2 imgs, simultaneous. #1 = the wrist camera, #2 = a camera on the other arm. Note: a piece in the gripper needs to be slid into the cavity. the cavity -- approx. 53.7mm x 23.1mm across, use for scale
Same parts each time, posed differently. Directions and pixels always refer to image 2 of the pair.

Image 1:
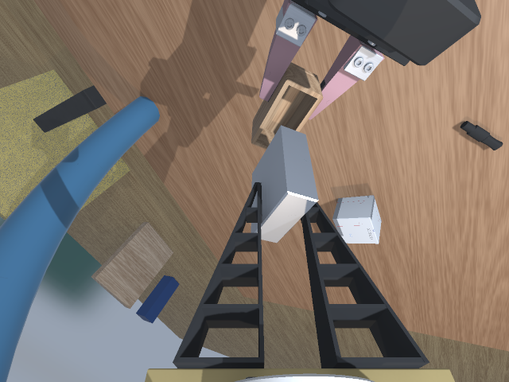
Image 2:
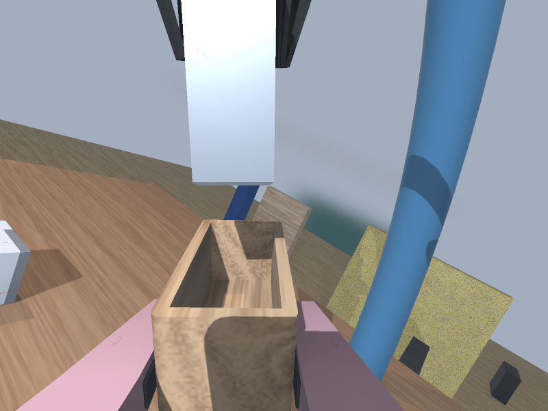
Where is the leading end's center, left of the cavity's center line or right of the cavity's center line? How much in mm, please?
Right, 0.4 mm
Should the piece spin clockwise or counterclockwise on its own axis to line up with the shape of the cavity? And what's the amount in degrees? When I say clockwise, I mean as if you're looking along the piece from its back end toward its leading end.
Clockwise, 2 degrees
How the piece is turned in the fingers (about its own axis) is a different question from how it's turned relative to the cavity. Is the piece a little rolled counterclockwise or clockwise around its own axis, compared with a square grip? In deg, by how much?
Clockwise, 23 degrees
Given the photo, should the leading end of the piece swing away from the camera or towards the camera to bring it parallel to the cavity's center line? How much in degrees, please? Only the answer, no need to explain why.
0 degrees
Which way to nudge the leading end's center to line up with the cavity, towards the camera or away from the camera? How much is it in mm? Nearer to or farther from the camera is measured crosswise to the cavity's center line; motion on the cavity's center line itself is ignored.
Towards, 14.1 mm
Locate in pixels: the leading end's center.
(238, 168)
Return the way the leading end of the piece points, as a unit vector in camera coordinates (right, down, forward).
[-0.01, 0.96, 0.28]

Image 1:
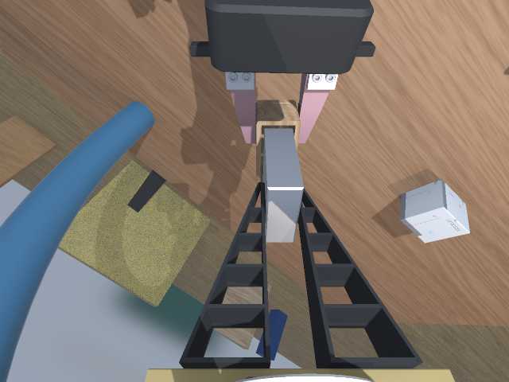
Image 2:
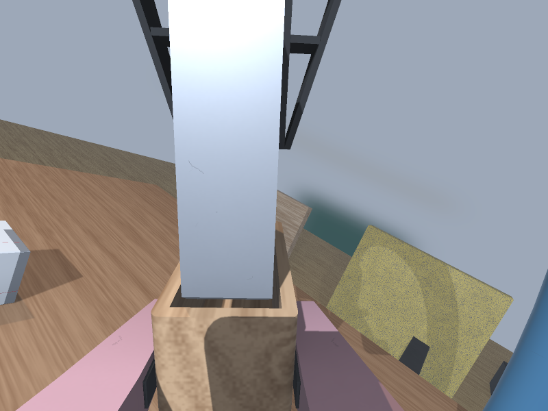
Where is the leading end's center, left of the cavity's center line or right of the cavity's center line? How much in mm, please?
0.0 mm
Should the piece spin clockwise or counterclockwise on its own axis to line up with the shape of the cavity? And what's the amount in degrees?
0 degrees
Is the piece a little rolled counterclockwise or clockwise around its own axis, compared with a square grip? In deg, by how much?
0 degrees
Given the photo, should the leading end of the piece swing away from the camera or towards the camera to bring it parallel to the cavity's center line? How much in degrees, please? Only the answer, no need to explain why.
0 degrees
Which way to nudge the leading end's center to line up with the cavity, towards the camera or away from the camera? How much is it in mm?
0.0 mm
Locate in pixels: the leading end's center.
(236, 252)
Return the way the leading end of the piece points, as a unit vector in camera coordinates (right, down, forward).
[-0.04, 0.96, 0.27]

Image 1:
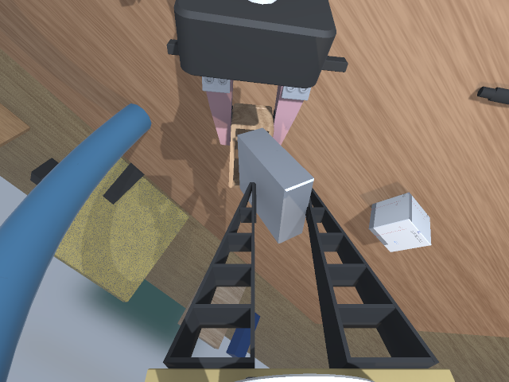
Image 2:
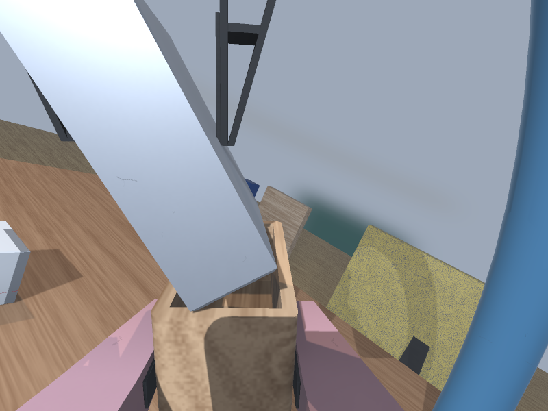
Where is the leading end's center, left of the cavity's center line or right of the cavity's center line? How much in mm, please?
Left, 0.5 mm
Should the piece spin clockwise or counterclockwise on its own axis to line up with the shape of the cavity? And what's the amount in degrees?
Clockwise, 6 degrees
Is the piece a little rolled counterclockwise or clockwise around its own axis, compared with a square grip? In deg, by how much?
0 degrees
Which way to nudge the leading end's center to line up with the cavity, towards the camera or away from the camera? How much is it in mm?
Away, 4.1 mm
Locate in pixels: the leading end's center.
(234, 244)
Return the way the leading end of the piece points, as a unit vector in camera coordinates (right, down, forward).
[0.43, 0.85, 0.29]

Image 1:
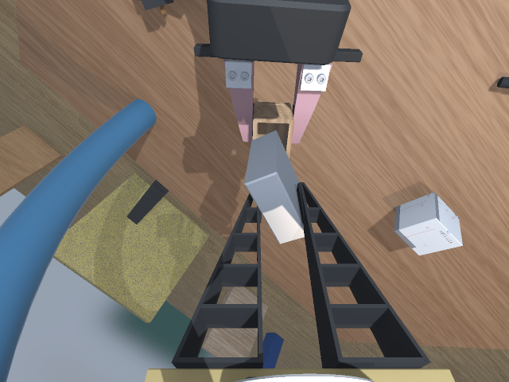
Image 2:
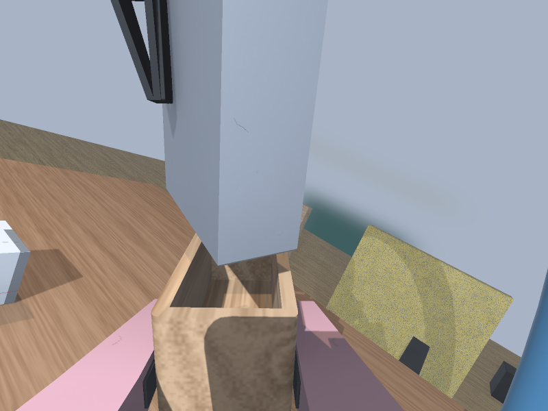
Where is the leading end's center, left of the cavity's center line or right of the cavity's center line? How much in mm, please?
Left, 4.6 mm
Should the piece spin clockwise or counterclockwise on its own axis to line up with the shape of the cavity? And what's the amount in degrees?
Clockwise, 27 degrees
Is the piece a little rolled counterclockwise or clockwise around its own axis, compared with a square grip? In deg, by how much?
Counterclockwise, 26 degrees
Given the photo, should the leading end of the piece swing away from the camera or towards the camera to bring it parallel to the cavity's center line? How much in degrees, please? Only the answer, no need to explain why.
Towards, 6 degrees
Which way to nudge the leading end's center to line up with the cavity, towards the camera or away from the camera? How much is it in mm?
Towards, 0.9 mm
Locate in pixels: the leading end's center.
(220, 216)
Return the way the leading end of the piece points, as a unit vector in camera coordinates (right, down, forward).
[-0.08, 0.93, 0.36]

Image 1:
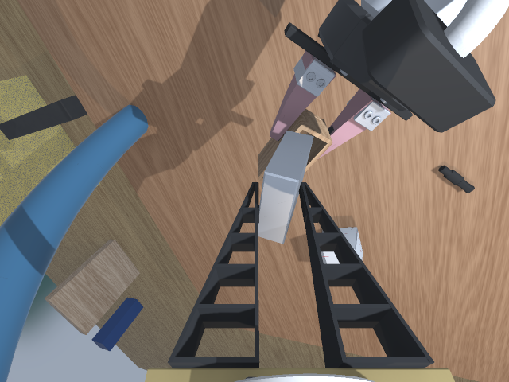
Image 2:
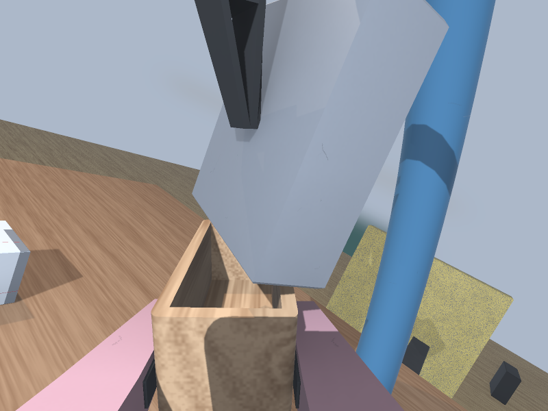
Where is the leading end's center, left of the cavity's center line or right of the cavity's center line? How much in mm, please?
Right, 2.5 mm
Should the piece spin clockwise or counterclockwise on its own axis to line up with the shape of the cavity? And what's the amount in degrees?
Clockwise, 26 degrees
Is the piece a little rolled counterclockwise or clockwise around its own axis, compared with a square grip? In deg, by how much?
Clockwise, 6 degrees
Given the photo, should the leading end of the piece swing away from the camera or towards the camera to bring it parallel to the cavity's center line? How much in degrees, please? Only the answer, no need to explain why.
Away, 1 degree
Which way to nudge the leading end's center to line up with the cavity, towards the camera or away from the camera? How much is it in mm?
Away, 3.4 mm
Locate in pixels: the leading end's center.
(245, 235)
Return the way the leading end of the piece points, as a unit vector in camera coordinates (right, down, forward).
[-0.37, 0.90, 0.21]

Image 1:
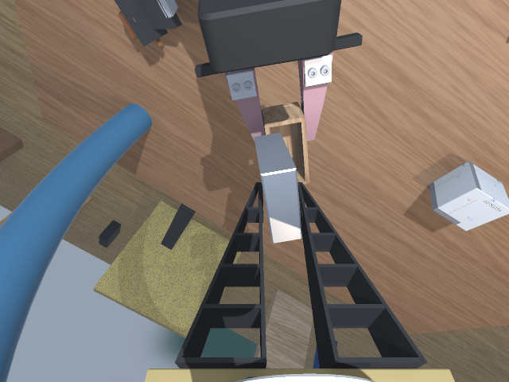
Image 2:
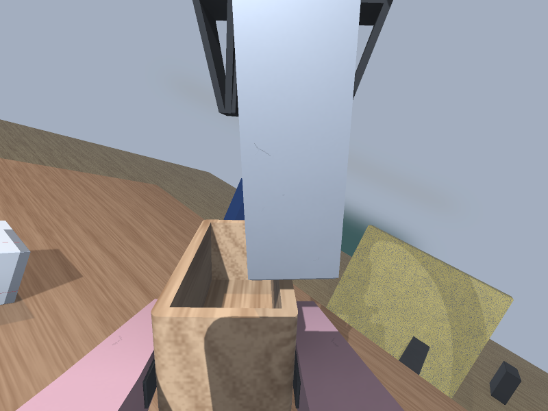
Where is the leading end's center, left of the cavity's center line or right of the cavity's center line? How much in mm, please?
Right, 14.4 mm
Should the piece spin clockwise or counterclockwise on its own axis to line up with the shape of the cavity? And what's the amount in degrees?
Counterclockwise, 1 degree
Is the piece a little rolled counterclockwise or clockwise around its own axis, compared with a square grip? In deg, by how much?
Counterclockwise, 9 degrees
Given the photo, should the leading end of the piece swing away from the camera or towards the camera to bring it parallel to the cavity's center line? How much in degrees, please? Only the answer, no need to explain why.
Towards, 7 degrees
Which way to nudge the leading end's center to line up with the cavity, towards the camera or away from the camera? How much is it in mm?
Towards, 0.4 mm
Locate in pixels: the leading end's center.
(287, 228)
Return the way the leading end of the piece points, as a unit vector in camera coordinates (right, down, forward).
[0.01, 0.92, 0.39]
